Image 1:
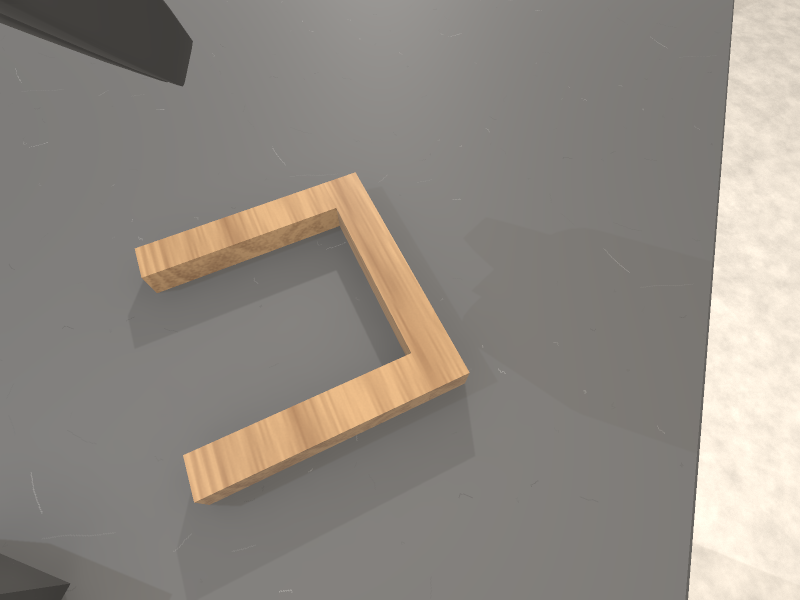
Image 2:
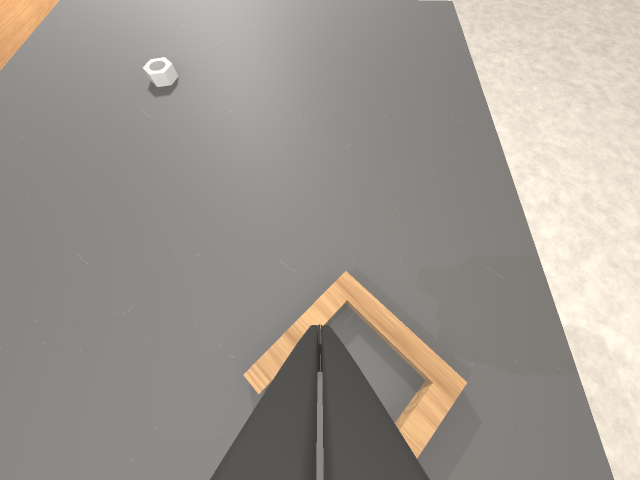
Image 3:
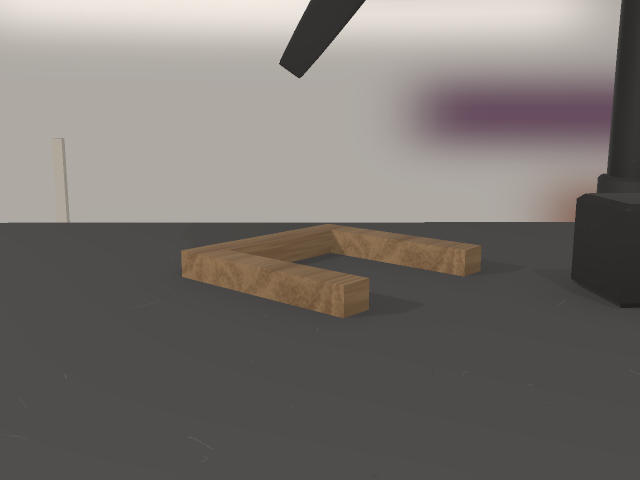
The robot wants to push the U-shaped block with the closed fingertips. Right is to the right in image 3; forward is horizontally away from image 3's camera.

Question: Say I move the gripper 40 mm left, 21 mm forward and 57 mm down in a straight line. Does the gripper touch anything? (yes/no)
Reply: no
